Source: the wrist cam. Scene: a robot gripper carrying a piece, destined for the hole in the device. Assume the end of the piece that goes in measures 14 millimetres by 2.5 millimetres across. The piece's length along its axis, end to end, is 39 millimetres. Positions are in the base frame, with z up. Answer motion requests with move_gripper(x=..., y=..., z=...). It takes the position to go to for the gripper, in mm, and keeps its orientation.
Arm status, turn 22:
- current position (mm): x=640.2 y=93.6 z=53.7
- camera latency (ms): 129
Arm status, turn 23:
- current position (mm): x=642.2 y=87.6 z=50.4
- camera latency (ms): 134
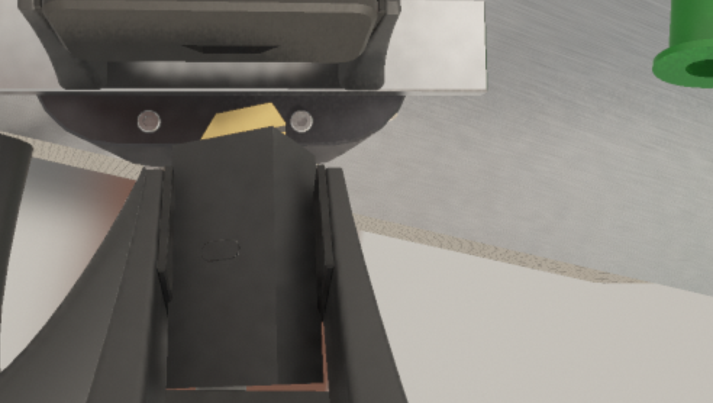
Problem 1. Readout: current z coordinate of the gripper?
50.4
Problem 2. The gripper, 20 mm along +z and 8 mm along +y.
move_gripper(x=642.2, y=95.6, z=70.4)
